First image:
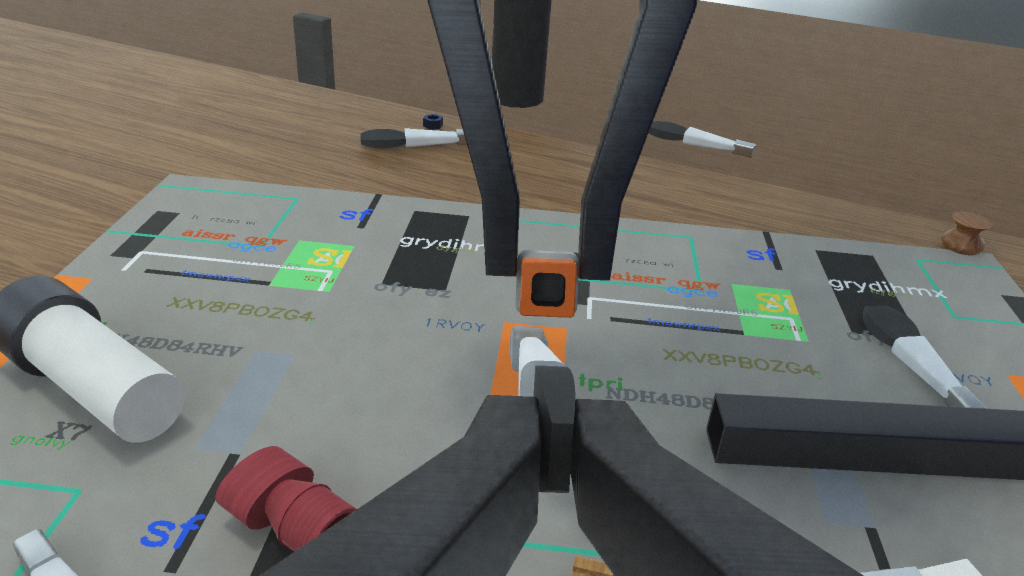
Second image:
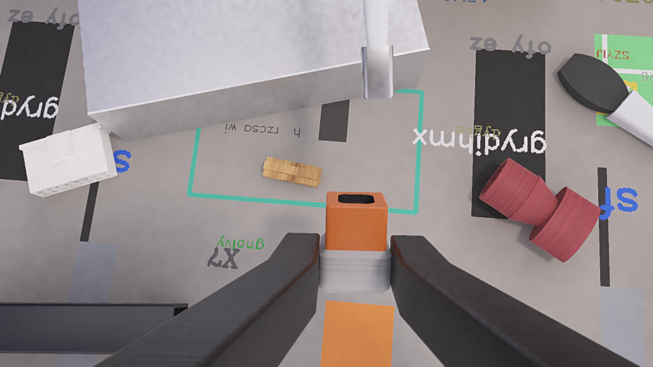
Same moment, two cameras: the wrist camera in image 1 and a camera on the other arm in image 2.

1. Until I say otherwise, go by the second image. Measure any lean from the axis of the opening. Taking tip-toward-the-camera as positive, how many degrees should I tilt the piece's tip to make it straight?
-1.8 degrees

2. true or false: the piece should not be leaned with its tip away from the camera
false

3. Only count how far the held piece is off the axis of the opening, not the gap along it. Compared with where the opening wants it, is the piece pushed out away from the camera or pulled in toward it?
Pushed out

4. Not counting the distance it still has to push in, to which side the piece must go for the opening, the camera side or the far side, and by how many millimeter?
To the camera side, 11 mm.

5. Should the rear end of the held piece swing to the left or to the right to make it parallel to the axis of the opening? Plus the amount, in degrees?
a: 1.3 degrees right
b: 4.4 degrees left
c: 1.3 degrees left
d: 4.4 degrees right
d

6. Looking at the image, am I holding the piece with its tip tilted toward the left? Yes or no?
No
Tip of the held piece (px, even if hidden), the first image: (526, 342)
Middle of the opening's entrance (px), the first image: (548, 289)
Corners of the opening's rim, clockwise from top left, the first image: (532, 272), (566, 273), (564, 307), (530, 305)
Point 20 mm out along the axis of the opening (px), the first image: (550, 299)
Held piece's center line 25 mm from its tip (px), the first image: (533, 367)
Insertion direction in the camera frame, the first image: [0.02, -0.13, 0.99]
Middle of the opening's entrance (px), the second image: (356, 198)
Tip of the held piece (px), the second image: (378, 98)
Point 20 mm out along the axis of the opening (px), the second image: (358, 125)
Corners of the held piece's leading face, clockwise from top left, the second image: (363, 98), (391, 97), (394, 97), (364, 99)
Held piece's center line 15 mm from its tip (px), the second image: (376, 42)
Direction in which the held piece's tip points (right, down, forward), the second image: [0.06, 0.98, 0.19]
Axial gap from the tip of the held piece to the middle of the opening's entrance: 26 mm
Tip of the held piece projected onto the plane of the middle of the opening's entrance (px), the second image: (374, 189)
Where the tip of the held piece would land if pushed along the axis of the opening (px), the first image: (526, 324)

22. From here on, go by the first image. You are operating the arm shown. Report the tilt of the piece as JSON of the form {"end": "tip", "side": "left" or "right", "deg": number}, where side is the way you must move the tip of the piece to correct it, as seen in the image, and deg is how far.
{"end": "tip", "side": "right", "deg": 4.2}

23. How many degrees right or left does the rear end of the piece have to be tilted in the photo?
4.2° left.
